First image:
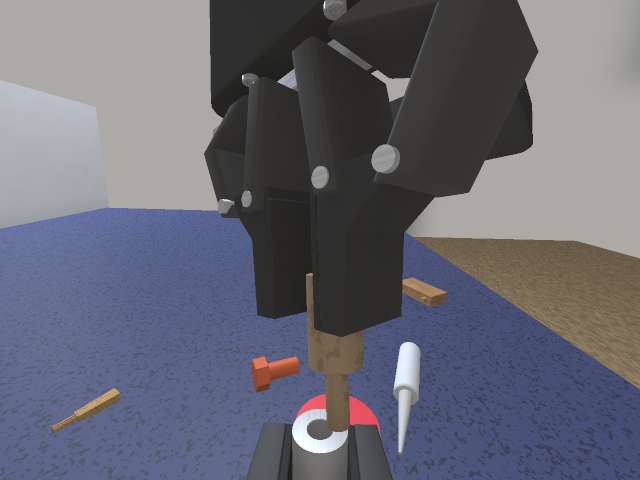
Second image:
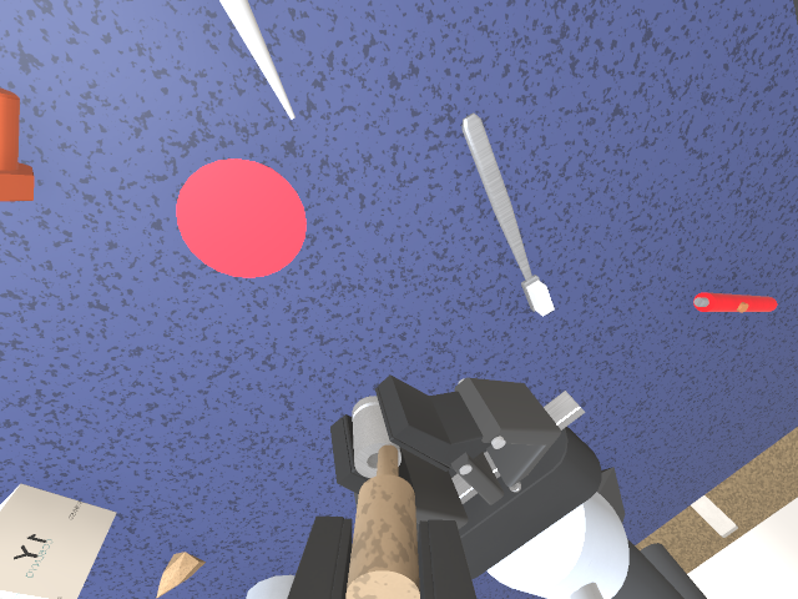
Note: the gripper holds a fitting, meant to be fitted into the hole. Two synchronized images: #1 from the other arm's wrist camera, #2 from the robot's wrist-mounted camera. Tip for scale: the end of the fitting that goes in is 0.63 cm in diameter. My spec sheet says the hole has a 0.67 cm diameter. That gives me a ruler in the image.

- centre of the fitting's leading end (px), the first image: (338, 425)
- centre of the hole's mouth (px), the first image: (320, 428)
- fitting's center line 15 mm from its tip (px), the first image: (336, 368)
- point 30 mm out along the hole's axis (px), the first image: (321, 321)
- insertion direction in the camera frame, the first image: [-0.01, 0.99, 0.12]
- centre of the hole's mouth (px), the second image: (378, 461)
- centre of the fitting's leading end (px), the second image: (388, 452)
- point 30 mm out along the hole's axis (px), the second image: (390, 563)
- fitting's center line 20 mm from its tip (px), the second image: (386, 509)
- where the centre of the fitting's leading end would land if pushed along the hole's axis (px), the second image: (388, 450)
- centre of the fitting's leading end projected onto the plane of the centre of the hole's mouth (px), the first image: (338, 427)
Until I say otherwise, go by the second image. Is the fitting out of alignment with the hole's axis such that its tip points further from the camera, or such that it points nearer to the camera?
further
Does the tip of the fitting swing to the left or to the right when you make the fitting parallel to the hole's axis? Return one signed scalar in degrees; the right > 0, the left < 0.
-8
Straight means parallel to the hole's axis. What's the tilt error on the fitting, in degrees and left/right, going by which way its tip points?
8° right
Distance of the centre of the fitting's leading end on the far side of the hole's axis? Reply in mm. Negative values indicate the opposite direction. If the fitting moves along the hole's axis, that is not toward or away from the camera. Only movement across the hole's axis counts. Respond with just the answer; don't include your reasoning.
-3.5
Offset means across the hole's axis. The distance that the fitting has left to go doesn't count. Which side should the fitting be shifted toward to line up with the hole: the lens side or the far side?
the far side
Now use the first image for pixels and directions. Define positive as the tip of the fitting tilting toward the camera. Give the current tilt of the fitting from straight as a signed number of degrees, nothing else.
10
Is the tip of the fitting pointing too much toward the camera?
Yes
